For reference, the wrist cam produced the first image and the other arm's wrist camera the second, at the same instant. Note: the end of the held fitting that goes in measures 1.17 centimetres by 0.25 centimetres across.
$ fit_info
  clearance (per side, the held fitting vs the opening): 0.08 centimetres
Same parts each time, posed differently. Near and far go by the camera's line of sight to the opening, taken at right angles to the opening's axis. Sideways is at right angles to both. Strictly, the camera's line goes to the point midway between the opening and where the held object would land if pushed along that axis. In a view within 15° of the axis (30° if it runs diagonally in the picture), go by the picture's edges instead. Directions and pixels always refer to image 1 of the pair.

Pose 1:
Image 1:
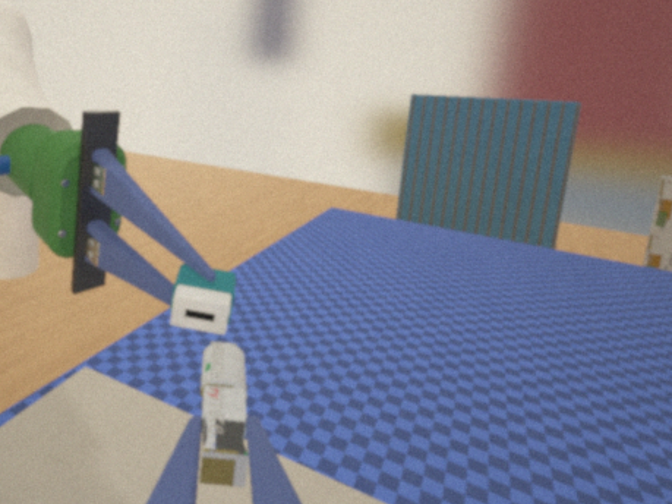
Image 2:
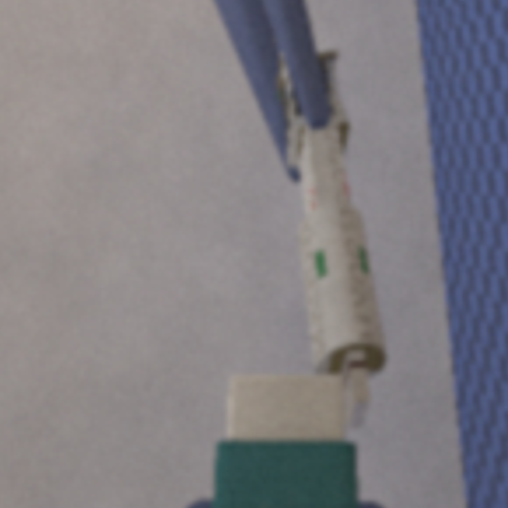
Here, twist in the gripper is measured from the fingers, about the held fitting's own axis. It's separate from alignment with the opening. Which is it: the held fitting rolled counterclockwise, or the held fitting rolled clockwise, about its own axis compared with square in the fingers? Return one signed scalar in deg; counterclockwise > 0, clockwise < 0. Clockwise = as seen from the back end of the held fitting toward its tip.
-5

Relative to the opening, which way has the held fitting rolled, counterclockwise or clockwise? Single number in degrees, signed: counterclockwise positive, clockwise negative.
4

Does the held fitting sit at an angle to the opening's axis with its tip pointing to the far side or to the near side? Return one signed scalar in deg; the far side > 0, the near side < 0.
7

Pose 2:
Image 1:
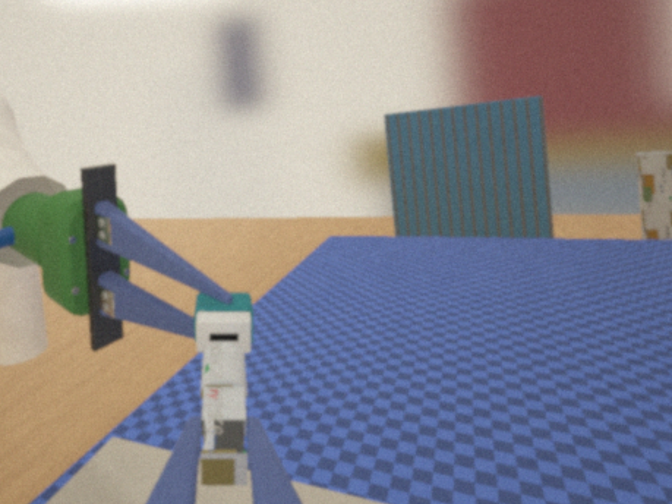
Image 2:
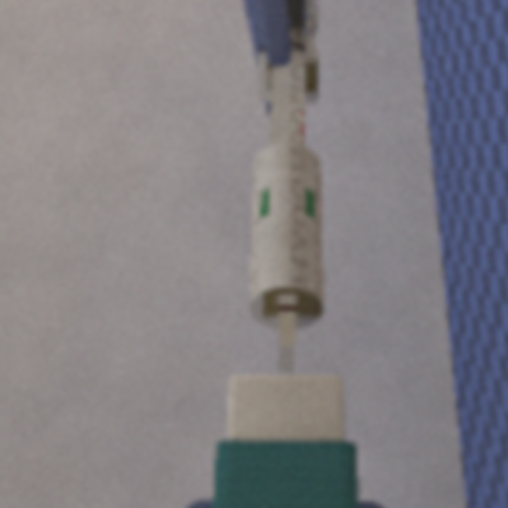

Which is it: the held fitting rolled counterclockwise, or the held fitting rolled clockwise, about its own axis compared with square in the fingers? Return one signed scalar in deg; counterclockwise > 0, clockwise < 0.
0

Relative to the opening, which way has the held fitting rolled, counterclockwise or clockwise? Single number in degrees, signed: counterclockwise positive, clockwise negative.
0

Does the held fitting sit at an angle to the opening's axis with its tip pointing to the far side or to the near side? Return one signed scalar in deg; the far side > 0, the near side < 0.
0

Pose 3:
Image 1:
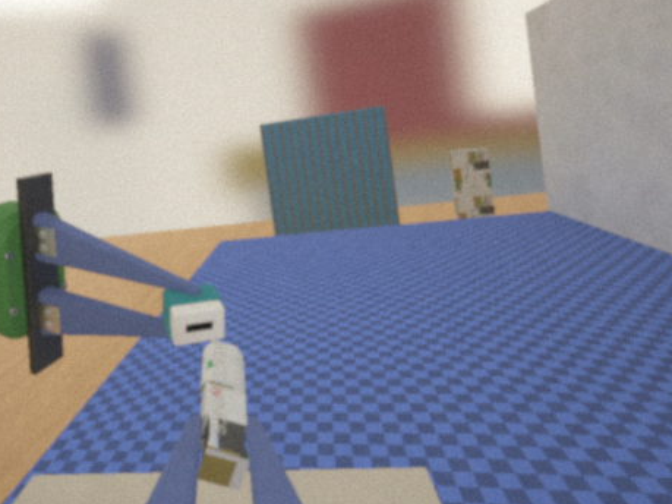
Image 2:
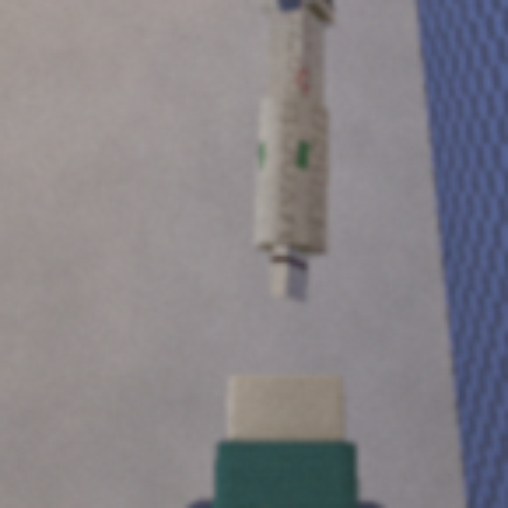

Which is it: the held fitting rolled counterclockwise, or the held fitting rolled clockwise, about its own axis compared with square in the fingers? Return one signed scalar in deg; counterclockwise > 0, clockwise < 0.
-17

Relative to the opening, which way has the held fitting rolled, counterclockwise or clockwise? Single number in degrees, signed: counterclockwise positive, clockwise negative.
-17

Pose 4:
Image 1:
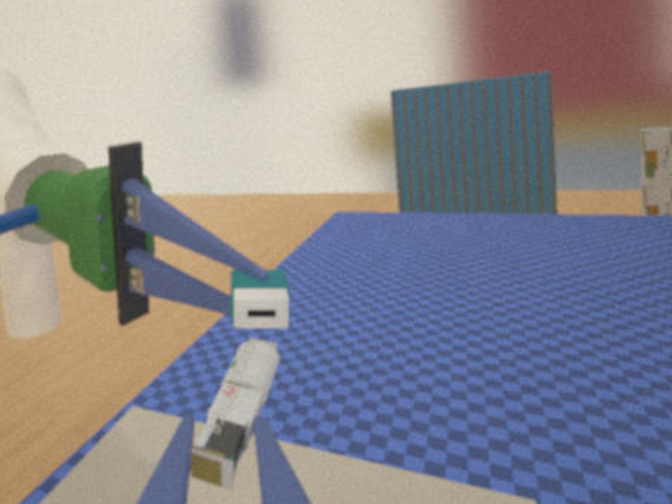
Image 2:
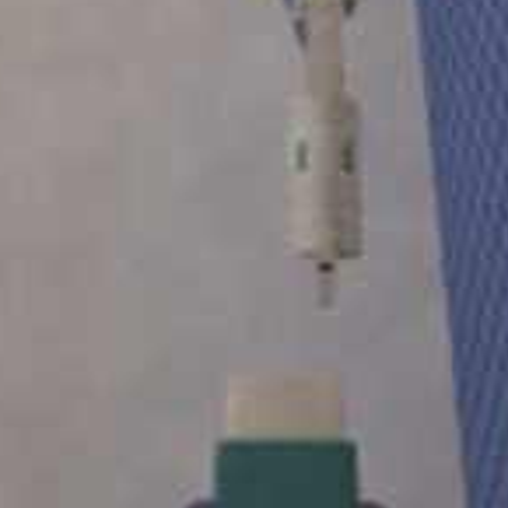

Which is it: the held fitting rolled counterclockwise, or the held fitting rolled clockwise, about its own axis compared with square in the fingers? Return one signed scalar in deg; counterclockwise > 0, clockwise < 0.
0

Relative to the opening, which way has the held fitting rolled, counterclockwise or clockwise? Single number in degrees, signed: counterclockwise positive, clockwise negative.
0

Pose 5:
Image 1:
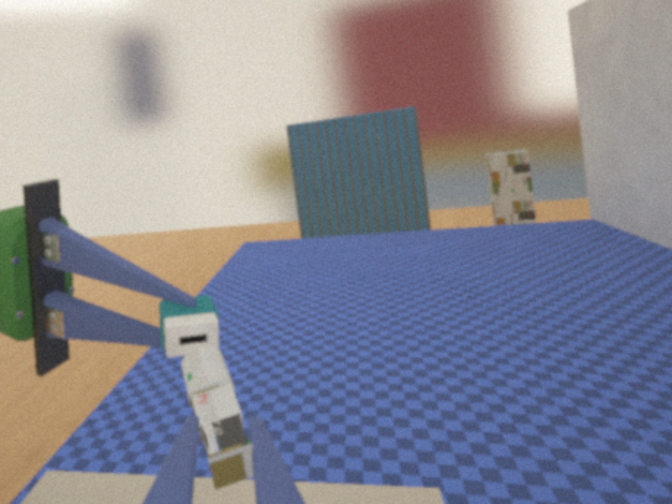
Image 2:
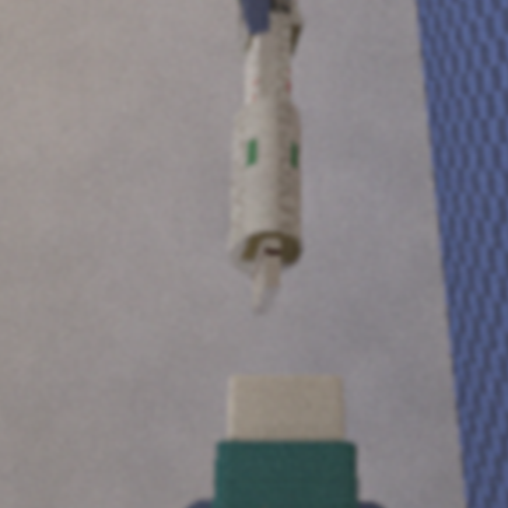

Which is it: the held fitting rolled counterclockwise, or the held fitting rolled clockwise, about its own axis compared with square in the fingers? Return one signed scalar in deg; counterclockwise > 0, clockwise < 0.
11

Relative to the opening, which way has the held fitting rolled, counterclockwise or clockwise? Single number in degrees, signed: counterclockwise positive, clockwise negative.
10

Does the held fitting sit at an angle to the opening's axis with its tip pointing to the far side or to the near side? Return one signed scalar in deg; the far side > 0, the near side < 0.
1
